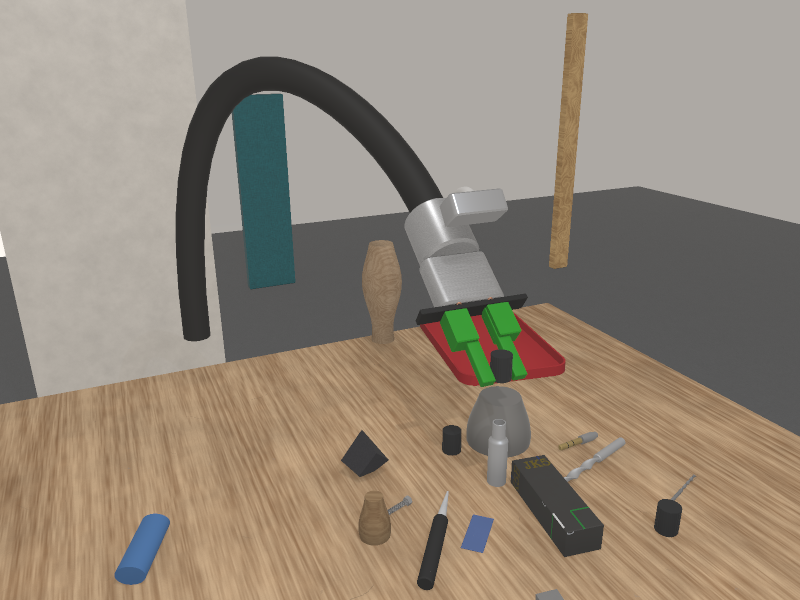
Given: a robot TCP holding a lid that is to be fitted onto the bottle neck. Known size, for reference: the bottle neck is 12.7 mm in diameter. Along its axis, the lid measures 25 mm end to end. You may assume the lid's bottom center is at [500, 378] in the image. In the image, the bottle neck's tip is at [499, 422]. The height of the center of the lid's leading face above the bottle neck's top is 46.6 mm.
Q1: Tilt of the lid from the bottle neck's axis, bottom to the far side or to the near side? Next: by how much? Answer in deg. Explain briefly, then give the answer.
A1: If it were straight, the lid would be seen about 63° from end-on
It's seen about 63° from end-on
Its rear end leans 63 - 63 = 0°
So: 0 degrees
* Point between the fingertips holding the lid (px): [504, 380]
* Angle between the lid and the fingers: 55 degrees
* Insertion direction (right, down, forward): [0.01, 0.94, 0.35]
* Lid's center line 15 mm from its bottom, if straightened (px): [501, 363]
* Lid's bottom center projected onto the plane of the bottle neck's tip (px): [498, 421]
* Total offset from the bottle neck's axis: 1.0 mm
